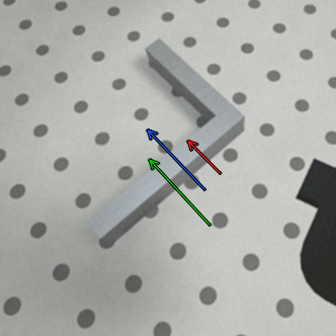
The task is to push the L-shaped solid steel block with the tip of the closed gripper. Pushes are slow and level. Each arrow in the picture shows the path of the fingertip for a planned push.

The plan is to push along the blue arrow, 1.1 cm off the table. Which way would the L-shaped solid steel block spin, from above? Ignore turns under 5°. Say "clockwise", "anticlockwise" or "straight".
clockwise
